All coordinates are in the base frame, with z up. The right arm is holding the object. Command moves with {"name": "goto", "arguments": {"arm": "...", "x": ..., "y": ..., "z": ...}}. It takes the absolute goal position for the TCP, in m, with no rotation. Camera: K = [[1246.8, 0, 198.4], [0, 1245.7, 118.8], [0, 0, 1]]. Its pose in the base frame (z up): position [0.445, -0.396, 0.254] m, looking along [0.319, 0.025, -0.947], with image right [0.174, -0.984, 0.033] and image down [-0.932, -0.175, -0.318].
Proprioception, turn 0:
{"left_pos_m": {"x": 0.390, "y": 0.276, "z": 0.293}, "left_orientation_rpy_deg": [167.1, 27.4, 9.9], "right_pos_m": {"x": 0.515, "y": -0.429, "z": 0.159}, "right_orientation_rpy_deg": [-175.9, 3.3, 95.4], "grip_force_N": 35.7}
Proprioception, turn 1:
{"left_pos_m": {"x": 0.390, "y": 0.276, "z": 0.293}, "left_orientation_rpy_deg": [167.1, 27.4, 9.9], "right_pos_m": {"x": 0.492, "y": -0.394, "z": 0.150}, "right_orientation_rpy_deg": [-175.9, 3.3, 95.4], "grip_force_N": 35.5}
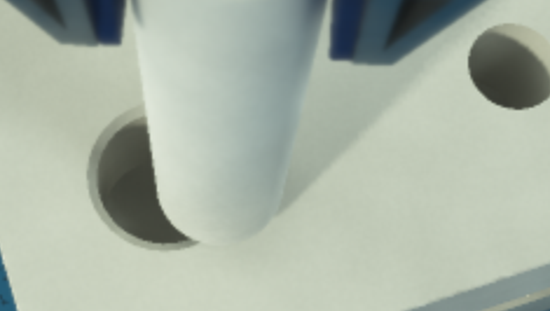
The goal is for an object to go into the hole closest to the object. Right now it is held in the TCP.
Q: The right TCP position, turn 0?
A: {"x": 0.515, "y": -0.429, "z": 0.159}
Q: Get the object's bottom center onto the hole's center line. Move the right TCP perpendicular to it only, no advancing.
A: {"name": "goto", "arguments": {"arm": "right", "x": 0.492, "y": -0.386, "z": 0.150}}
